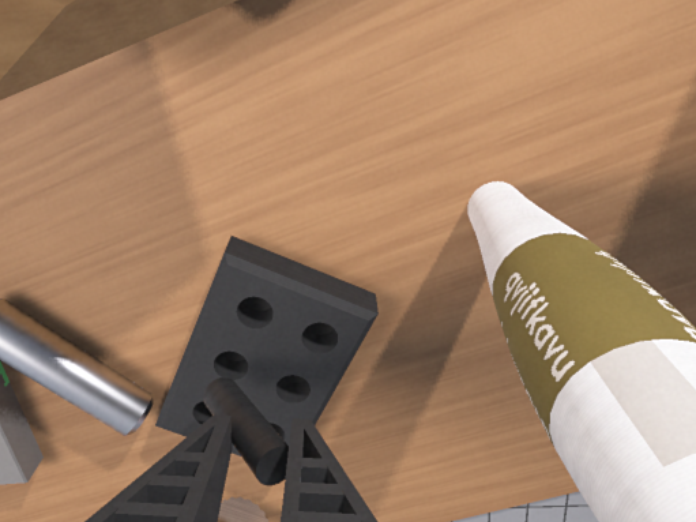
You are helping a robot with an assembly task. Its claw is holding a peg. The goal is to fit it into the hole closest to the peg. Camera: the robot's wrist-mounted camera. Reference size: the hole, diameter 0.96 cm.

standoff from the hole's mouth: 12.4 mm
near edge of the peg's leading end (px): (222,377)

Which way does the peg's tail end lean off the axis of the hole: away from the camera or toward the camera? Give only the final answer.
toward

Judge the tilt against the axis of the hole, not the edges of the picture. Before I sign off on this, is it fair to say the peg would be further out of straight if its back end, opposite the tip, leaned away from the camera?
No
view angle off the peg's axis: 36°
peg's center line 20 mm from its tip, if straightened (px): (205,450)
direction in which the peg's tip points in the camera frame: [-0.46, -0.29, 0.84]
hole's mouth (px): (230,365)

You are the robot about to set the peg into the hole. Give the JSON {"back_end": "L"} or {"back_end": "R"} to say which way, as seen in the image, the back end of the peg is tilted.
{"back_end": "R"}

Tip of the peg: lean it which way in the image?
Right
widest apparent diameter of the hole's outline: 35 px
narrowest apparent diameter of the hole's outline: 28 px
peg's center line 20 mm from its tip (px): (252,435)
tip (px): (220,393)
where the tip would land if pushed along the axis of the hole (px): (228,365)
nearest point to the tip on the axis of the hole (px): (223,394)
